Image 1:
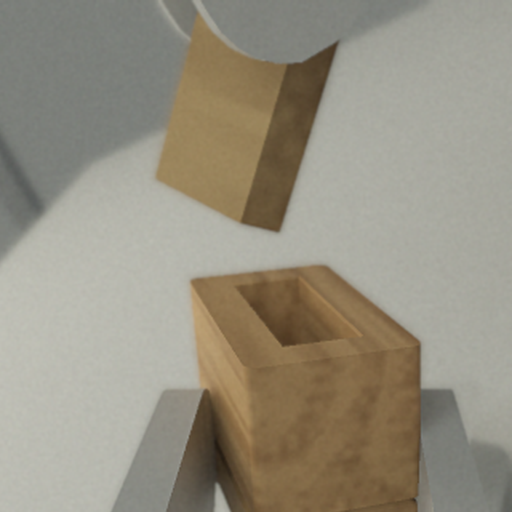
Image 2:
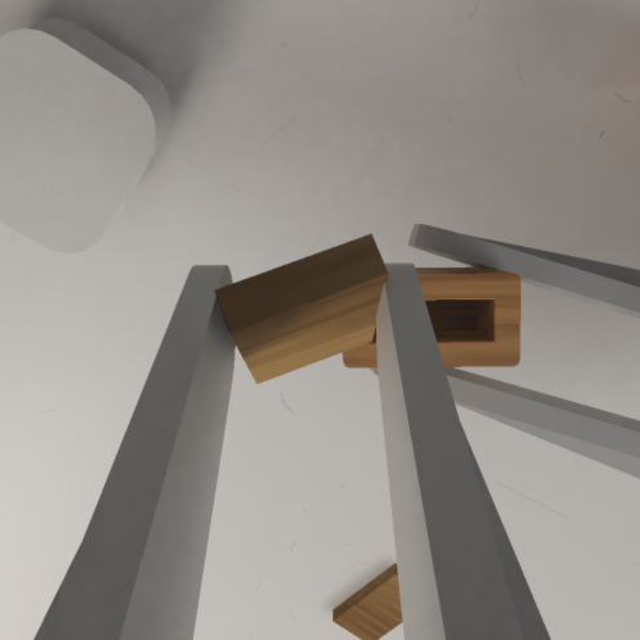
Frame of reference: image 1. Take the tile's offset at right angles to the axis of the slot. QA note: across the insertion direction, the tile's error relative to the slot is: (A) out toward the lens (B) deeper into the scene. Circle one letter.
B

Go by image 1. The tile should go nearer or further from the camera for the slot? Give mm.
Nearer, 23 mm.

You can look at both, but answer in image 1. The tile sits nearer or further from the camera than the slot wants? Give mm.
Further, 23 mm.

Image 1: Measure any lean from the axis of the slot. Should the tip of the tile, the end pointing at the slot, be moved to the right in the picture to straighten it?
Yes

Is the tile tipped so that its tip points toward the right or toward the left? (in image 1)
Its tip points toward the left.

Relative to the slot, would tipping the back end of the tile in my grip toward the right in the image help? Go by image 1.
No

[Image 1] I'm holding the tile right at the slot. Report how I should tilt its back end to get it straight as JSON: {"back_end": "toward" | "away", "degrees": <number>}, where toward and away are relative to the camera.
{"back_end": "toward", "degrees": 5}

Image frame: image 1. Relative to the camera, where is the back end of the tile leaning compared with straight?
Away from the camera

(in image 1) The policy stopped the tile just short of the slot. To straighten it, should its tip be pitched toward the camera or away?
Its tip should be pitched away from the camera.

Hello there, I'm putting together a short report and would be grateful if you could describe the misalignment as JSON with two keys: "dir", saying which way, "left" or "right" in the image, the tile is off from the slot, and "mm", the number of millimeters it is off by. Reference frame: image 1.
{"dir": "left", "mm": 9}
